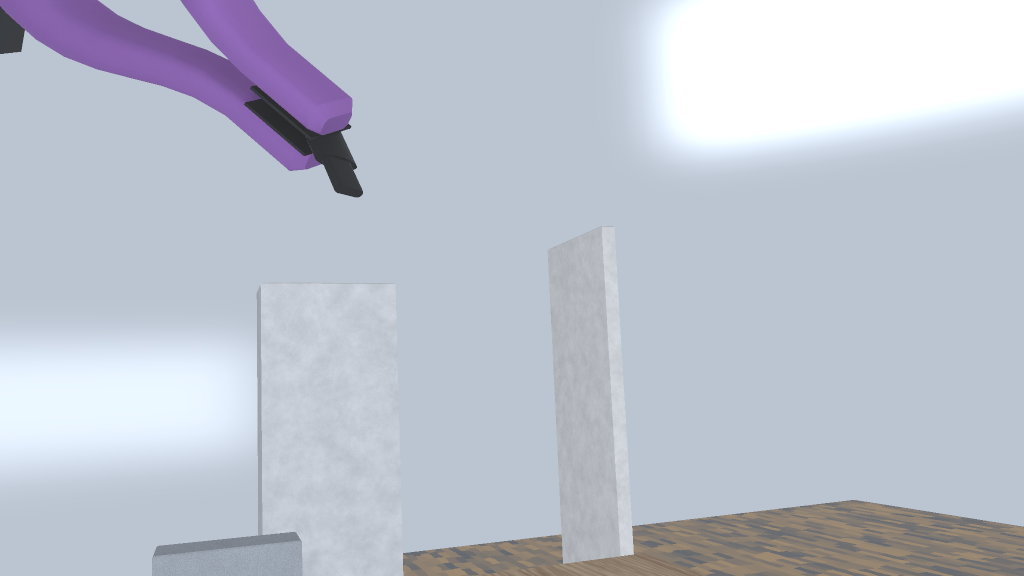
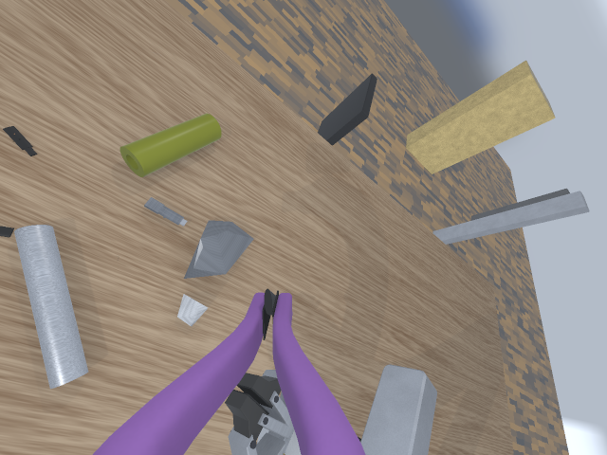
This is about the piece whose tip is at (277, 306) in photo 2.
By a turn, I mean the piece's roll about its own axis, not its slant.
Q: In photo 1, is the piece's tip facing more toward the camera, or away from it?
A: toward

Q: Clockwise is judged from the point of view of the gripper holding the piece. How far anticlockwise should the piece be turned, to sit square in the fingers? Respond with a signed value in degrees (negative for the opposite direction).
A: -7
